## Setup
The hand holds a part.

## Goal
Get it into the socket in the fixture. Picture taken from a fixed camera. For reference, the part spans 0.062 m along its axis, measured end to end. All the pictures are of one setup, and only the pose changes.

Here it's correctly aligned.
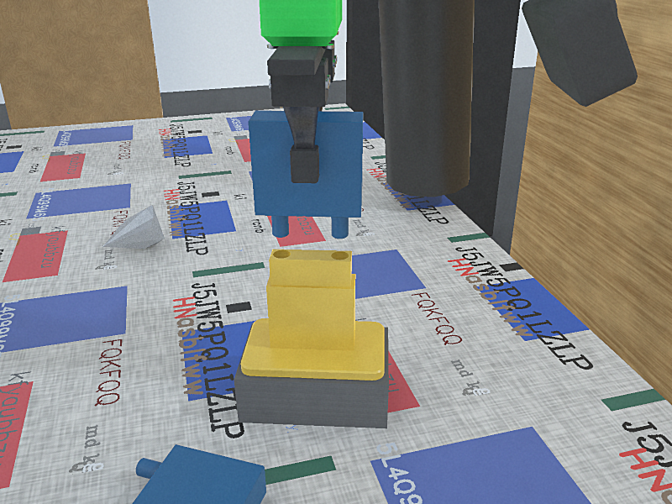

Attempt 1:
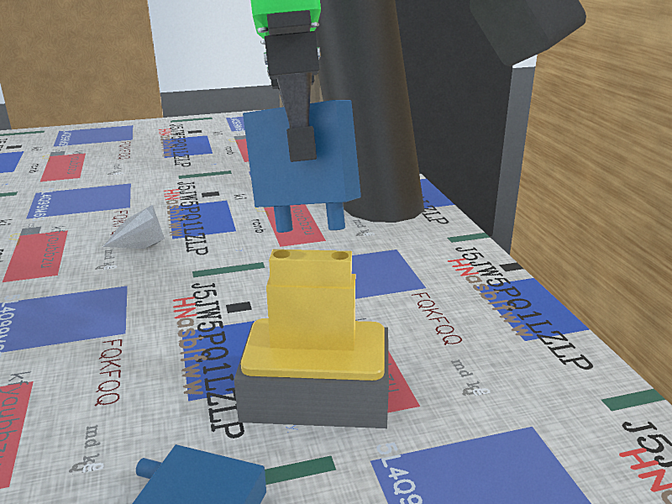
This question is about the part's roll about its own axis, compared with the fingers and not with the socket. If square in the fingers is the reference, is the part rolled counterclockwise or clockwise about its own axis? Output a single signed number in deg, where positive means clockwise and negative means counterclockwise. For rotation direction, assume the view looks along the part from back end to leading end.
+31
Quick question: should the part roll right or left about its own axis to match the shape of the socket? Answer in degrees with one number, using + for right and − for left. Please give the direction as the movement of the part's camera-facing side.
+21
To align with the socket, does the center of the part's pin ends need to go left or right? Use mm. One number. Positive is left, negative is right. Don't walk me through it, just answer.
0
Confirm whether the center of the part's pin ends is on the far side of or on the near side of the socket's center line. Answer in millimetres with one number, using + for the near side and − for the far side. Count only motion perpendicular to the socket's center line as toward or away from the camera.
0
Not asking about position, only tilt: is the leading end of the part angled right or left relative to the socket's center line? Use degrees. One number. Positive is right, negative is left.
+5

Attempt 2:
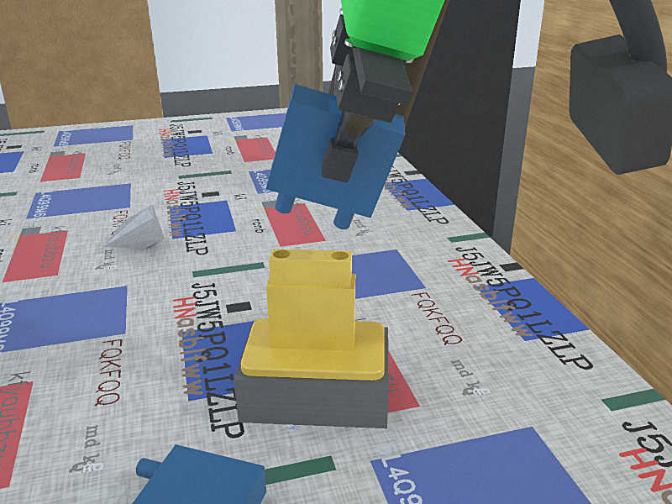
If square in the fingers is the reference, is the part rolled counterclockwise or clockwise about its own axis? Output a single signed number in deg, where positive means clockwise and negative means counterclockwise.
+6
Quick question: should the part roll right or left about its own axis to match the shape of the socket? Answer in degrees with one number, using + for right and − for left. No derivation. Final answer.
-3
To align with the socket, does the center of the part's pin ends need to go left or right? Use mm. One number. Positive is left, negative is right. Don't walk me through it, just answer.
+1
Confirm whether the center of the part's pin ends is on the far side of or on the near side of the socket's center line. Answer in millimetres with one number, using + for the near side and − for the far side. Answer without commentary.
+2
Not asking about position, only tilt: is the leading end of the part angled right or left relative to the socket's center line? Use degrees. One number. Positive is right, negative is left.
-17
